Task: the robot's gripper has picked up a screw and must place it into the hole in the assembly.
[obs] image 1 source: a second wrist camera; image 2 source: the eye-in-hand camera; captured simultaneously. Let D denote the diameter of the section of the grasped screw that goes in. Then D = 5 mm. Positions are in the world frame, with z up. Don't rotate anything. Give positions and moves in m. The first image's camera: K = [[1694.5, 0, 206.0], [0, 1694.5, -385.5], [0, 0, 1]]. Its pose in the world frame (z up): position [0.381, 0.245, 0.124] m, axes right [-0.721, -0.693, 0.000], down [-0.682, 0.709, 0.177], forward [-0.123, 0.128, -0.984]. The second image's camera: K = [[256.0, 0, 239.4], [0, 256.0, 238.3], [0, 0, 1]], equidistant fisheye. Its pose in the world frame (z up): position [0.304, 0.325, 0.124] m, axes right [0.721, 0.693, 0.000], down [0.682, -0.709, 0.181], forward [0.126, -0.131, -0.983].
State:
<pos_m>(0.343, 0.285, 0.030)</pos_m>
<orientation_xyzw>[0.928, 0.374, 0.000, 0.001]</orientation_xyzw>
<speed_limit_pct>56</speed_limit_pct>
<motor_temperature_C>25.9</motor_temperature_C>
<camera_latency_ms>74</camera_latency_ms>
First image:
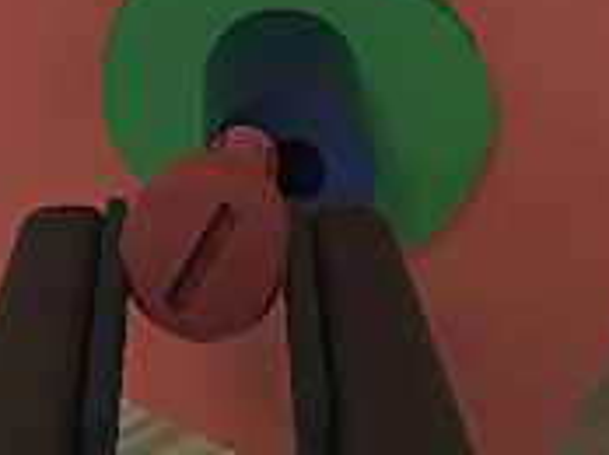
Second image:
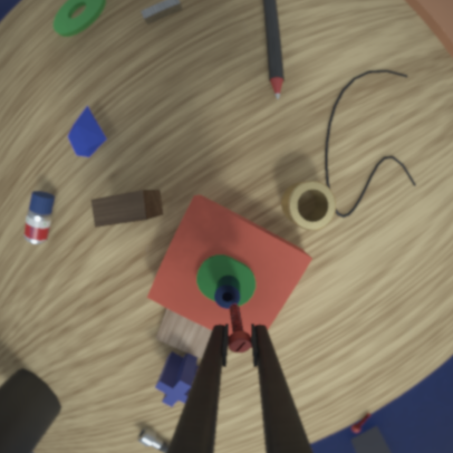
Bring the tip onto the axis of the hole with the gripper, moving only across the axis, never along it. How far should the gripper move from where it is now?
(-0.005, 0.000, 0.000)
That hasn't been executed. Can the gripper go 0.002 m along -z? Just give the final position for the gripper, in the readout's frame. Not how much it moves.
(0.343, 0.285, 0.028)
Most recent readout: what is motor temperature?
25.9 C
